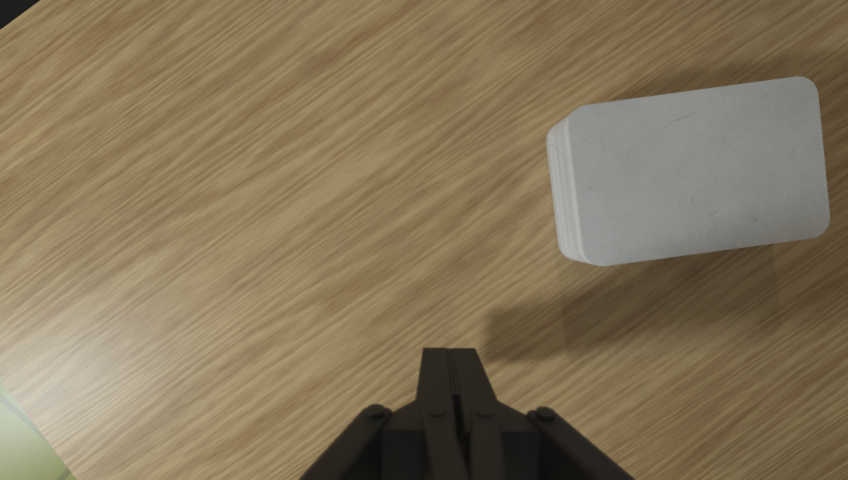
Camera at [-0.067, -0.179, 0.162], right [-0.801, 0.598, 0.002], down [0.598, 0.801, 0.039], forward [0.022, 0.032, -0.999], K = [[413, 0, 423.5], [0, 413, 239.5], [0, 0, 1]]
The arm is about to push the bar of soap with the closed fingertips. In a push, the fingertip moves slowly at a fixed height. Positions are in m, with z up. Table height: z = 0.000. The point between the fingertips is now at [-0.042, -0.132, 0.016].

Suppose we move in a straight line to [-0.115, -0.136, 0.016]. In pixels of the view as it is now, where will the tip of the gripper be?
[606, 239]

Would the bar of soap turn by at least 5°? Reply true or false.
false
